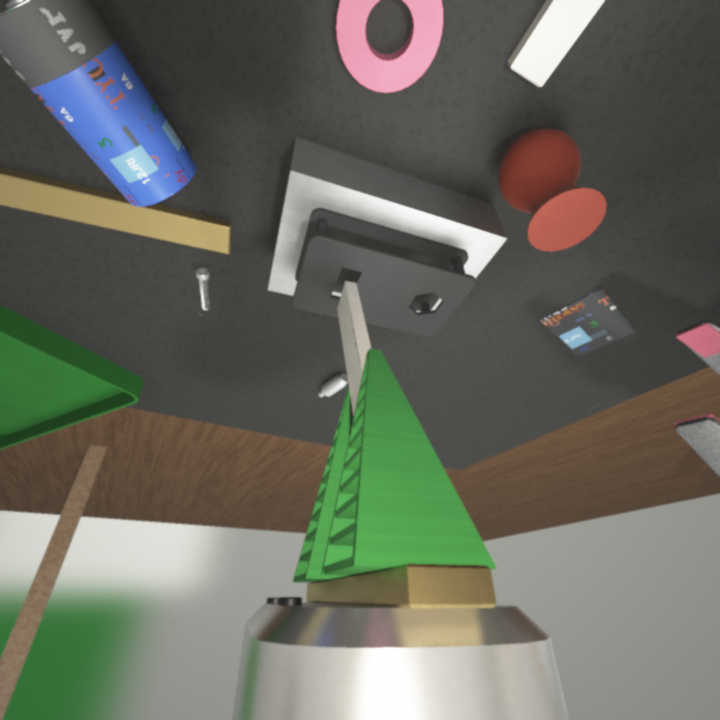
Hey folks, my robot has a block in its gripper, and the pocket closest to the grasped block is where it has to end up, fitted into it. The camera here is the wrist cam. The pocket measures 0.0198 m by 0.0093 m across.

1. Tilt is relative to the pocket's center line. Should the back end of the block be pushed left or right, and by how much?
Left, 6°
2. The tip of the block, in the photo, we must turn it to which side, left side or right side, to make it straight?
right
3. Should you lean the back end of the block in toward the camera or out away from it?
away
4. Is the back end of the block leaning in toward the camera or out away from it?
toward
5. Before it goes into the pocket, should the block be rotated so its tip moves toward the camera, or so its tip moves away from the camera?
It should be rotated so its tip moves toward the camera.
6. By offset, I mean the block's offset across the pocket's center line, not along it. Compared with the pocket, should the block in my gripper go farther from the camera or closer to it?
It should go closer to the camera.
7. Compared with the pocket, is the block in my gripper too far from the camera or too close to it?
It's too far from the camera.
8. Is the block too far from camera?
Yes
